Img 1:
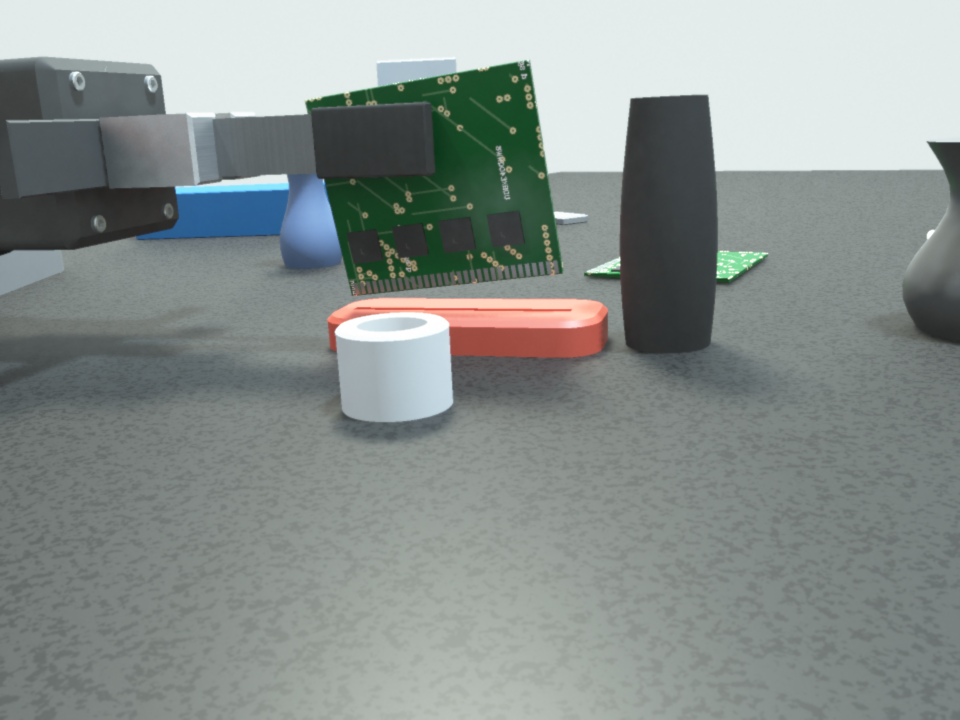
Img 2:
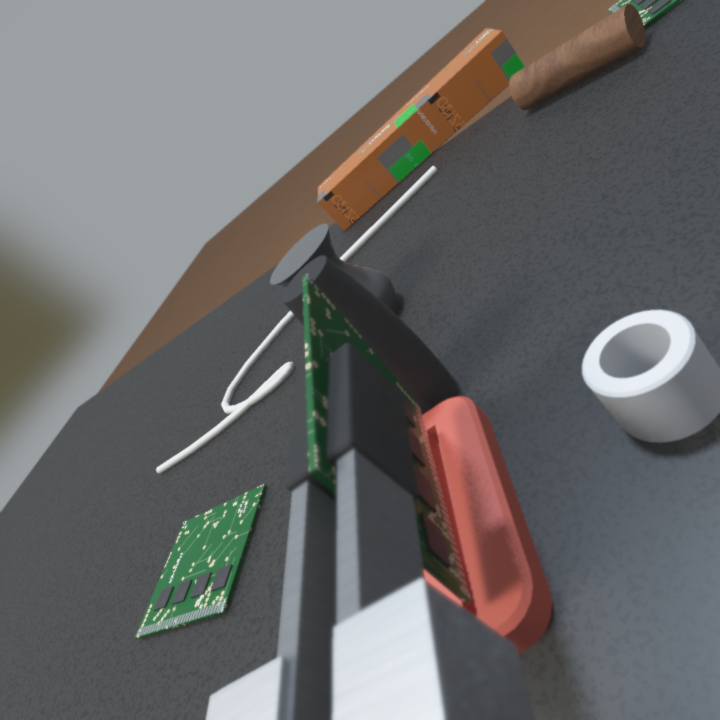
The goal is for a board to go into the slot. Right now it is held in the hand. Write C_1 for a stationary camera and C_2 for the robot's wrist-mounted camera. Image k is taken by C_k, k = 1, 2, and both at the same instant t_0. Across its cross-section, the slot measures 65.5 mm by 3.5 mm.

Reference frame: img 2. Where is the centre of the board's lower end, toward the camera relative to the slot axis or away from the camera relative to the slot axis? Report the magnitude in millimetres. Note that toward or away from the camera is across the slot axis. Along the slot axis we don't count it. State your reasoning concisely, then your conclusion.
Img 2: leading end at (438,487), slot at (447,505)
Img 1: leading end at (454,284), slot at (459,309)
Let g be the gap along the axis, d the offset away from img 2's camera, and s the offset downward in img 2
s ≈ -2.1 mm
In img 2 it looks 4.7 mm out along the axis: 0.75 g + 0.66 d + 0.01 s = 4.7
In img 1 it looks -1.2 mm across the axis (right is positive): 0.98 d - 0.19 s = -1.2
Solving: g = 7.7 mm, d = -1.6 mm
Answer: 1.6 mm toward

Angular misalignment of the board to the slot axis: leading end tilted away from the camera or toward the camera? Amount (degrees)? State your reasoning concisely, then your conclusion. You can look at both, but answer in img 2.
Leading end at (438,487)
50 mm back along its center line: (327,372)
If it were straight, that would be at (303,373)
The difference has a component of 13.9 px toward the camera
At about 1.78 px/mm, that's 13.9 / 1.78 = 7.8 mm
Its tail end leans asin(7.8 / 50) = 9° that way, so its leading end points away from the camera
Answer: 9 degrees away

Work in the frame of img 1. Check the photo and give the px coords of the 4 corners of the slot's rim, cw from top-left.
(352,309), (357,307), (572,309), (570,311)

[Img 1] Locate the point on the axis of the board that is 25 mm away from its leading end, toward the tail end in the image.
(437,198)

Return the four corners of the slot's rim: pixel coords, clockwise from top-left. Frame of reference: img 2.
(426,430), (435,424), (478,615), (465,622)

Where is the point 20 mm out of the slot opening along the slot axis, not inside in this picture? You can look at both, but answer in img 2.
(401,466)

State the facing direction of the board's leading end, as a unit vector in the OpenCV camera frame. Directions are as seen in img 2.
[0.55, 0.62, 0.56]

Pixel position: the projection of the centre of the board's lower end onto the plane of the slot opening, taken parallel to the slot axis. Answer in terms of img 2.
(455,502)

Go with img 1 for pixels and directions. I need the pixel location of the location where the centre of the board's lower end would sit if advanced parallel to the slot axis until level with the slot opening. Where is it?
(455,311)
